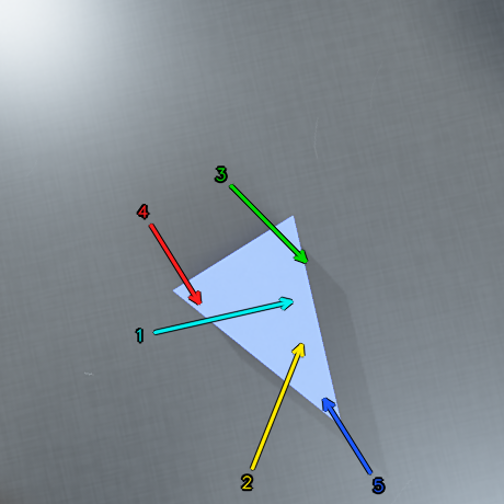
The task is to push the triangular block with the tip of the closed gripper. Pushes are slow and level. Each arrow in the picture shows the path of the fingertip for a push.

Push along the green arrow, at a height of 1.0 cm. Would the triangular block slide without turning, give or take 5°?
No.
